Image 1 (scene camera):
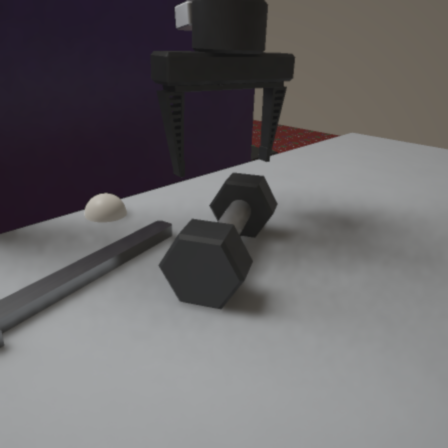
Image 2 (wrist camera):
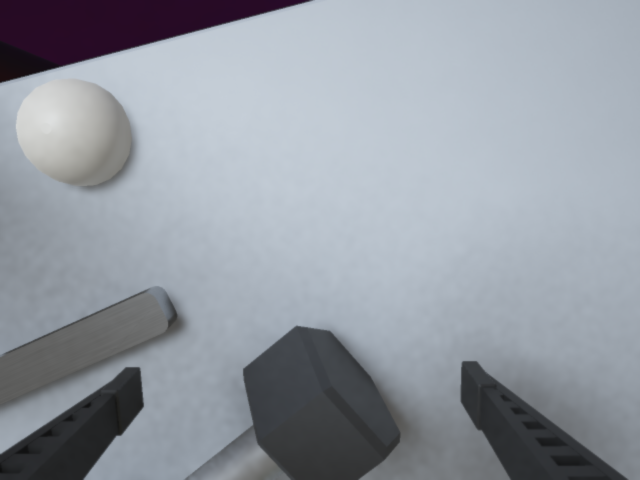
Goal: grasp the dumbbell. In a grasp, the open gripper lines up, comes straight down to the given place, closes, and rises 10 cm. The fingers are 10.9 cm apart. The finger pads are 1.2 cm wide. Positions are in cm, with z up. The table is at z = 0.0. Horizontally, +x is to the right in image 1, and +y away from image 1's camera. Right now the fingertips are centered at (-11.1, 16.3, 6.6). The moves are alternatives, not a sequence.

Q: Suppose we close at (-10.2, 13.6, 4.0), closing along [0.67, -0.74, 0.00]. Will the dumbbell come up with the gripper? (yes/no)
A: no

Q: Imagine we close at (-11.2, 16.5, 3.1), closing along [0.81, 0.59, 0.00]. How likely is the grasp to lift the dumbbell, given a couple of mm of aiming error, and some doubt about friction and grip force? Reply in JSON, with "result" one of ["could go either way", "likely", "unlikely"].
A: {"result": "unlikely"}

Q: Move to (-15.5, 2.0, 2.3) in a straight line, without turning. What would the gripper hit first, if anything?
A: The dumbbell

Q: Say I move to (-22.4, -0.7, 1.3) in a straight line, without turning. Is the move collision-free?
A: No.
